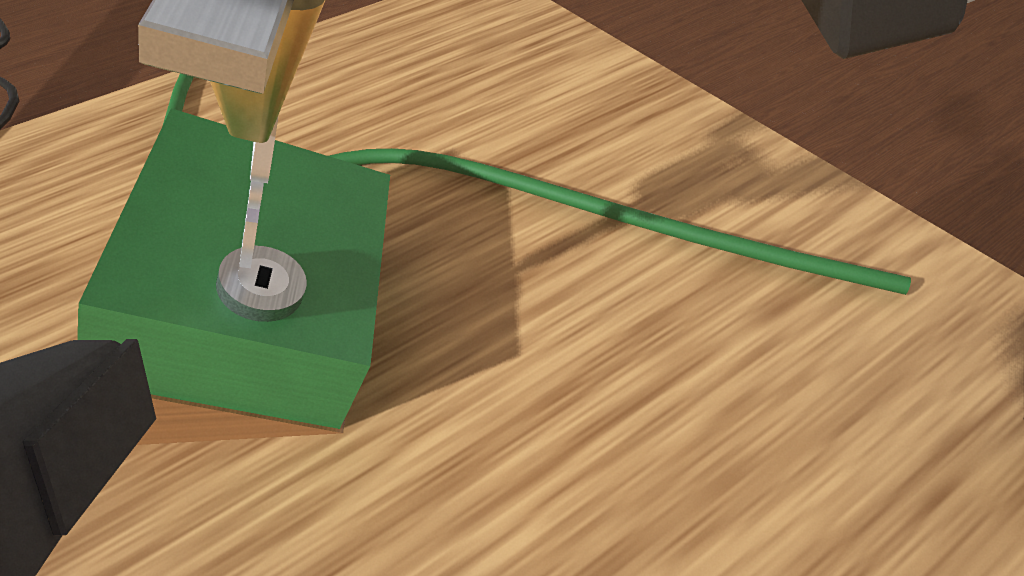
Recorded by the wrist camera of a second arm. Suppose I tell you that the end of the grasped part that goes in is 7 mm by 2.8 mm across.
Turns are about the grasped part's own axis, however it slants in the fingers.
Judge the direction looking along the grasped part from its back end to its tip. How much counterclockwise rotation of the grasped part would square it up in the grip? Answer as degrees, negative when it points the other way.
-6.9

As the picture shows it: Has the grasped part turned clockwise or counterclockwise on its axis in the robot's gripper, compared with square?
counterclockwise

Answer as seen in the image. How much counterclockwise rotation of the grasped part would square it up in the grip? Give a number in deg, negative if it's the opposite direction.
-6.9
